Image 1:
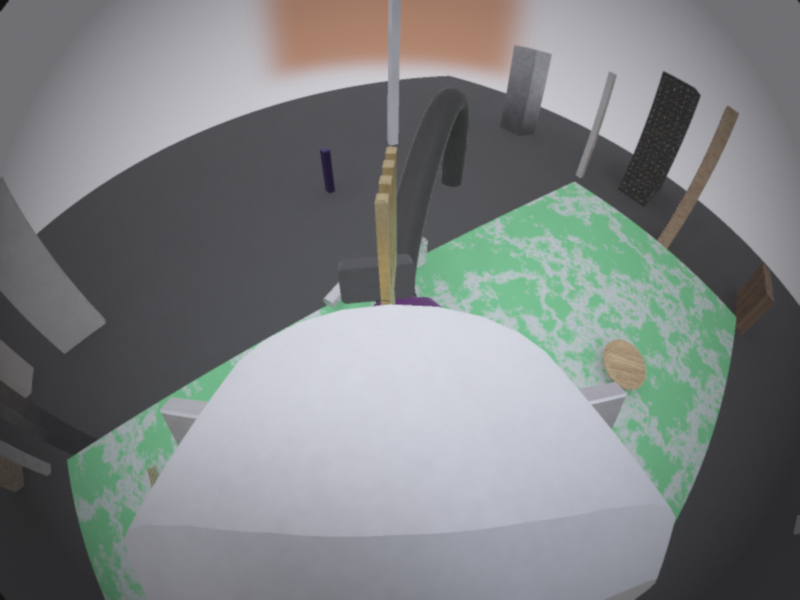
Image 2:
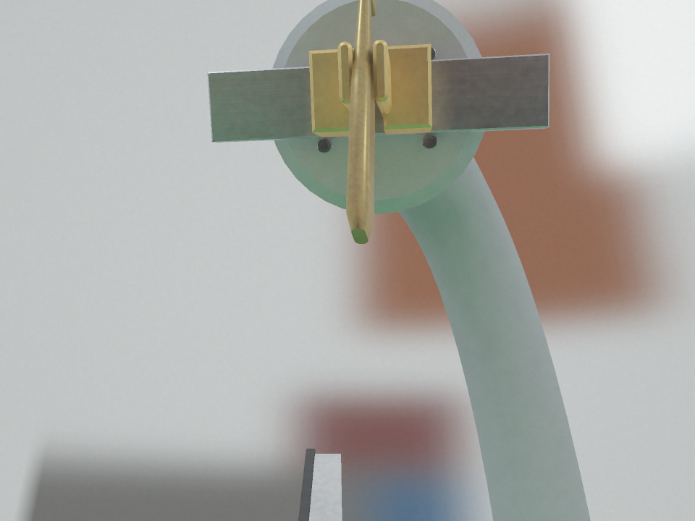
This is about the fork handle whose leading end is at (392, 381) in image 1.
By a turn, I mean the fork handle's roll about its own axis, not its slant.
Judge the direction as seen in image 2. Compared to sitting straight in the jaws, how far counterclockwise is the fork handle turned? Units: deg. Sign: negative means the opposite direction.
6.5
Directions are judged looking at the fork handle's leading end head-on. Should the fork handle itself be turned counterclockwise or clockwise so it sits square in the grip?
Clockwise
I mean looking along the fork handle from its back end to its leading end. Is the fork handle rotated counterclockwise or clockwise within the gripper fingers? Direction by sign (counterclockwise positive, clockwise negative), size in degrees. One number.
-6.5
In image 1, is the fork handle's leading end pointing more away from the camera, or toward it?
Away
